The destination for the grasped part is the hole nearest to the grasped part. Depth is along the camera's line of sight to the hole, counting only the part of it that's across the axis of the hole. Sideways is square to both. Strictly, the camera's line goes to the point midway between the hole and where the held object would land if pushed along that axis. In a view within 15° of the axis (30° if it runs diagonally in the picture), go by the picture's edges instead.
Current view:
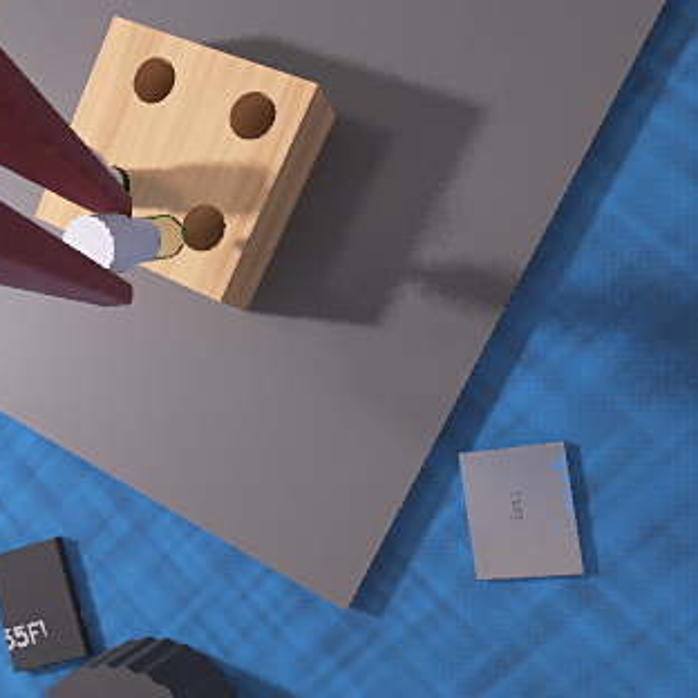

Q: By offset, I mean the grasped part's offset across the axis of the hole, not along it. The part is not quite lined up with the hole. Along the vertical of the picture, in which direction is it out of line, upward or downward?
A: Downward
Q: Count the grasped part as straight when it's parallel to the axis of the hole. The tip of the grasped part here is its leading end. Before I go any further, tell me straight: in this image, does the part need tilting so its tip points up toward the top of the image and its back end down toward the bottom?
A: No
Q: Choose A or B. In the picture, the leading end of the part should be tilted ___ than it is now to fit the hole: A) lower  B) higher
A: A
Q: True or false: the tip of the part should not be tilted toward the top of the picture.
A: True
